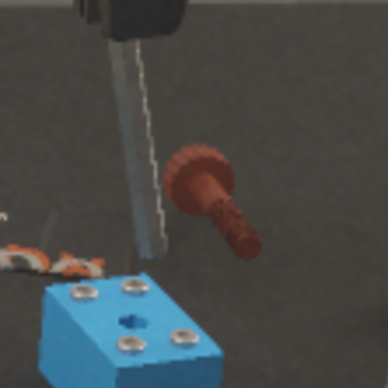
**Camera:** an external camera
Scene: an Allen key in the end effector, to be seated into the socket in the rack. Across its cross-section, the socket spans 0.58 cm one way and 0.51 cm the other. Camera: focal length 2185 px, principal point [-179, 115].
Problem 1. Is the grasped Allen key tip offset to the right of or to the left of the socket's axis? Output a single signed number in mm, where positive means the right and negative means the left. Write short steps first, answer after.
Lower end at [153, 252], socket at [133, 322]
Gap along the axis ≈ 13.3 mm
Pushed straight in, it lands at [146, 320]
Its miss has a component of 12.8 px to the right
Scale that way ≈ 5.76 px/mm
Offset = 12.8 / 5.76 = 2.2 mm
So: +2.2

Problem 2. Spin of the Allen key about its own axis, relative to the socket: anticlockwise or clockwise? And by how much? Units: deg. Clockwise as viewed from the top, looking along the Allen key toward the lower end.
Unclear from this view: probably between 8 degrees clockwise and 45 degrees anticlockwise. A closer look or another angle would help.

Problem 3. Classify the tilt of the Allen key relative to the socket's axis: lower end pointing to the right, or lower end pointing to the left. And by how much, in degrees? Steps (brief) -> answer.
Lower end at [153, 252]
30 mm back along its center line: [130, 95]
If it were straight, that would be at [169, 92]
The difference has a component of 38.0 px to the left
At about 6.01 px/mm, that's 38.0 / 6.01 = 6.3 mm
Its top leans asin(6.3 / 30) = 12° that way, so its lower end points to the right
So: 12 degrees right

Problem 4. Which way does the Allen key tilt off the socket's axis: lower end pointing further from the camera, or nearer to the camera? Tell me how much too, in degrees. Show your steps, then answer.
If it were straight, the Allen key would be seen about 64° from end-on
It's seen about 62° from end-on
Its top leans 64 - 62 = 2° nearer to the camera, so its lower end points further from the camera
So: 2 degrees further

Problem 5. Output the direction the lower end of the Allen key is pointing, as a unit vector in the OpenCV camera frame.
[0.18, 0.90, 0.38]

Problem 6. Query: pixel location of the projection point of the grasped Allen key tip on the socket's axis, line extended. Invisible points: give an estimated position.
[140, 254]
